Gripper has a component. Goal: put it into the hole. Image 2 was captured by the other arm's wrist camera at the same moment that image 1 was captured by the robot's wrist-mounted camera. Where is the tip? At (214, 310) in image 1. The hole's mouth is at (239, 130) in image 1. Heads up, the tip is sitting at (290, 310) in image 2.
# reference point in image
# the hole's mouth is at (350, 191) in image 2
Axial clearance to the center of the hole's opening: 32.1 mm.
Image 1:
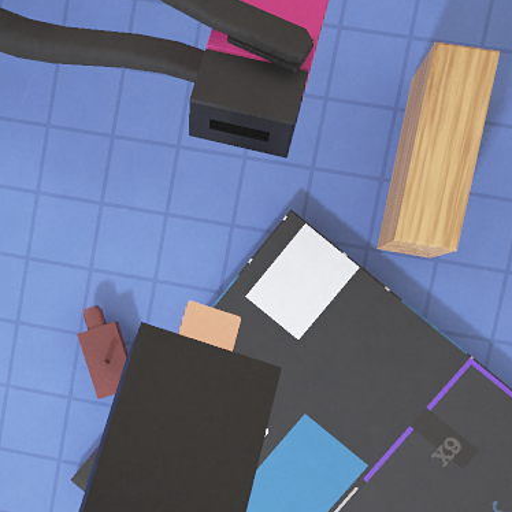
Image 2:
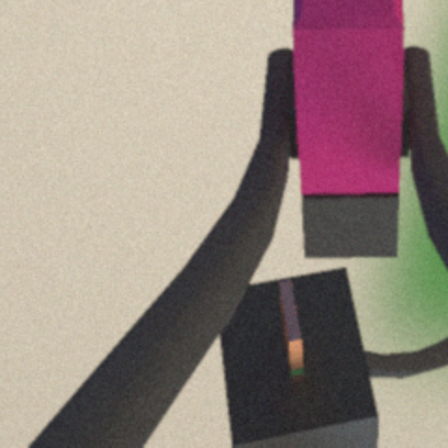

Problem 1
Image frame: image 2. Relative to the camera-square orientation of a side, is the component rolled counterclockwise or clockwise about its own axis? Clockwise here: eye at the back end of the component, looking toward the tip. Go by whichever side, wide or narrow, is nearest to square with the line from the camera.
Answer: Clockwise
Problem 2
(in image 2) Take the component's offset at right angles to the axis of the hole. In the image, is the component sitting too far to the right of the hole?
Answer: No
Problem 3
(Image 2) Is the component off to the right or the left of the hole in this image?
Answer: The left
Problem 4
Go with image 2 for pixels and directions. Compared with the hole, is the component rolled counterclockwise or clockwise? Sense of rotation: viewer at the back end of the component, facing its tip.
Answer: Clockwise
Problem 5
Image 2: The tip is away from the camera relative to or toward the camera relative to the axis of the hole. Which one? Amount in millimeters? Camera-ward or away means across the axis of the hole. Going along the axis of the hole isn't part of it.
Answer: 4 mm away
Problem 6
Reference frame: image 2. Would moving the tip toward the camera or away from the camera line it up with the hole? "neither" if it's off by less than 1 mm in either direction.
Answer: Toward
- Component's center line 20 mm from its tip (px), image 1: (185, 412)
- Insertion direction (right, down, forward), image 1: [0.27, -0.91, 0.31]
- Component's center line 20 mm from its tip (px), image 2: (295, 383)
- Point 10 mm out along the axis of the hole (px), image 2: (350, 240)
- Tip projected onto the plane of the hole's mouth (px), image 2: (280, 167)
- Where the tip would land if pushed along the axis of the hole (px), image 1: (255, 162)
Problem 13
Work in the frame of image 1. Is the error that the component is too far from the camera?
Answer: Yes
